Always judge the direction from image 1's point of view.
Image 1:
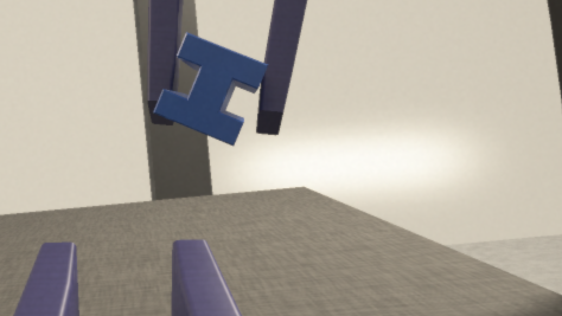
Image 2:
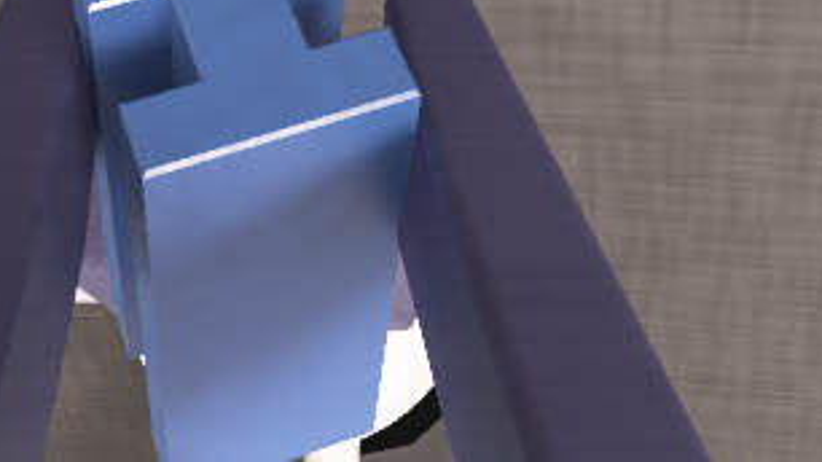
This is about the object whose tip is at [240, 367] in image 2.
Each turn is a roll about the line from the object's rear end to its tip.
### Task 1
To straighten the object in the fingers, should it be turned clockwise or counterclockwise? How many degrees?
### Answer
Counterclockwise, 17 degrees
